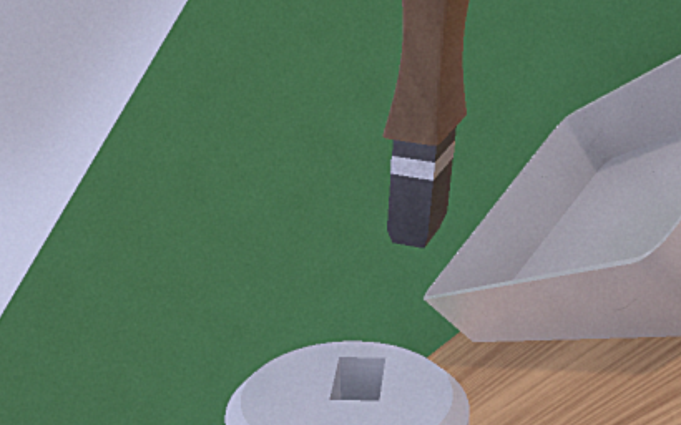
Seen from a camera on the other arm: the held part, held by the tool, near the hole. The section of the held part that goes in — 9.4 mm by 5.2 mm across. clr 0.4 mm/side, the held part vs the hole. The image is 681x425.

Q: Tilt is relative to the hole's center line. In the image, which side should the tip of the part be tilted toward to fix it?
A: Right
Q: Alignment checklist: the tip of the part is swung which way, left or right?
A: left
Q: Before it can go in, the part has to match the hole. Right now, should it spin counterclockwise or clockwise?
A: counterclockwise
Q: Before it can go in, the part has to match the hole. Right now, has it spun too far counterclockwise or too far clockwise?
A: clockwise
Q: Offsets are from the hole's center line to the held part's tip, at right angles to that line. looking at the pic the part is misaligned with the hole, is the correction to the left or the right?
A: to the left
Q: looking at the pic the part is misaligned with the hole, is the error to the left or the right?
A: to the right
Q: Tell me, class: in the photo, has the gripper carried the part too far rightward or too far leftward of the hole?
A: It has carried it too far rightward.
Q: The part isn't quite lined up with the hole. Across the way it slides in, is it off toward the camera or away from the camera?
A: away
